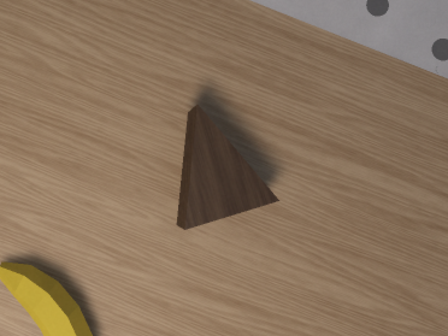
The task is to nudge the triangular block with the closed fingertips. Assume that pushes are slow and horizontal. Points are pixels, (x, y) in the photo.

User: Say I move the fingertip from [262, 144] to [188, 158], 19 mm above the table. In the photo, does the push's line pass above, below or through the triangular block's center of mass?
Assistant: Above it

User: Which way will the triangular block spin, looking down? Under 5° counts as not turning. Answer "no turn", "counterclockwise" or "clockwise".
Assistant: counterclockwise
